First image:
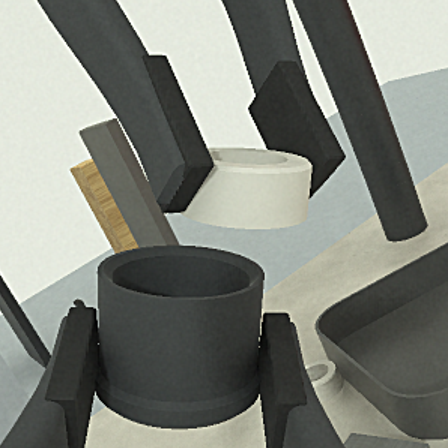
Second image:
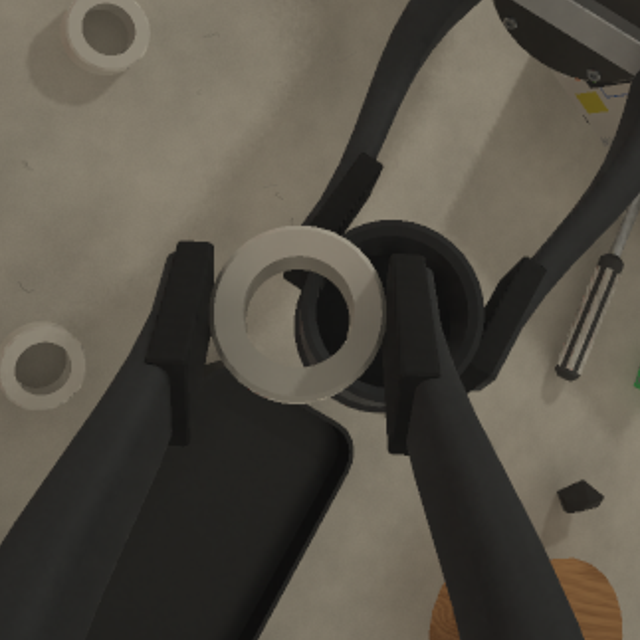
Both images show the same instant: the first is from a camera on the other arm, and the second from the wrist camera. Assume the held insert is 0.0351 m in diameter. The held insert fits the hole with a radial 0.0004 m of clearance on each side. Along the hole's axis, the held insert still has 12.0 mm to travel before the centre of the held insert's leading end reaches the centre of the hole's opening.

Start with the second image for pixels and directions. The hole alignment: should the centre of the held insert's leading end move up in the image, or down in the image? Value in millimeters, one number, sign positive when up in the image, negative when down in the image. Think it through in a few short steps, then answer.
Leading end at (298, 320), hole at (393, 309)
Gap along the axis ≈ 12.0 mm
Pushed straight in, it lands at (297, 326)
Its miss has a component of 18.6 px down in the image
Scale that way ≈ 4.36 px/mm
Offset = 18.6 / 4.36 = 4.3 mm
So: 4.3

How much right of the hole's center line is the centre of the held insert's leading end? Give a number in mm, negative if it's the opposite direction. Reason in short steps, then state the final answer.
Leading end at (298, 320), hole at (393, 309)
Gap along the axis ≈ 12.0 mm
Pushed straight in, it lands at (297, 326)
Its miss has a component of 95.9 px left
Scale that way ≈ 4.36 px/mm
Offset = 95.9 / 4.36 = 22.0 mm
So: -22.0

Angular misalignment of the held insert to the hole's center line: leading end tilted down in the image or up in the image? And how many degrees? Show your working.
Leading end at (298, 320)
10 mm back along its center line: (298, 314)
If it were straight, that would be at (298, 314)
The difference has a component of 0.0 px up in the image
At about 4.94 px/mm, that's 0.0 / 4.94 = 0.0 mm
Its tail end leans asin(0.0 / 10) = 0° that way
So: 0°
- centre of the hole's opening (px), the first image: (181, 269)
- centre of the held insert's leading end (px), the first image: (243, 212)
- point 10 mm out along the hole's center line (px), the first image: (182, 231)
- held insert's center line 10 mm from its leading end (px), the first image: (245, 175)
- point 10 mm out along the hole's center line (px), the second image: (399, 303)
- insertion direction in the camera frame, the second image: [-0.10, 0.24, 0.97]
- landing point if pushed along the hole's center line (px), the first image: (240, 253)
